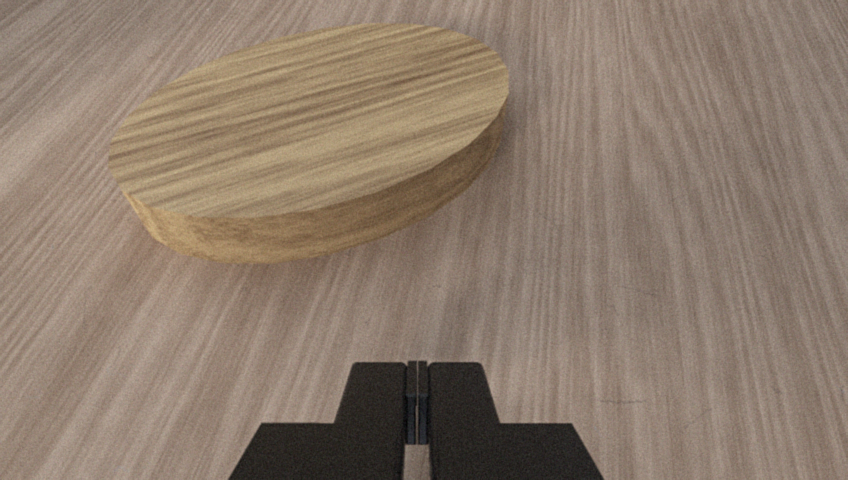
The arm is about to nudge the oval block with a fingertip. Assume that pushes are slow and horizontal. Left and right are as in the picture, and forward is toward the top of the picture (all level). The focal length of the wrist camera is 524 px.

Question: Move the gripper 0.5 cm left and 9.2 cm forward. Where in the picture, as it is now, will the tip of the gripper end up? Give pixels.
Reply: (406, 130)

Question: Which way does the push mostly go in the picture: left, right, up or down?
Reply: up

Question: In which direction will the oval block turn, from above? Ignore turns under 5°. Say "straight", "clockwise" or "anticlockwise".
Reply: anticlockwise

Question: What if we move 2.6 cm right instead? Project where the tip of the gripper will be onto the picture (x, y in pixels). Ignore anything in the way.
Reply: (522, 382)

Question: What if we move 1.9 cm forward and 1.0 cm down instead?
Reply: (417, 331)

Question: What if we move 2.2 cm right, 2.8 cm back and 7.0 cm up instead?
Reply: (630, 379)
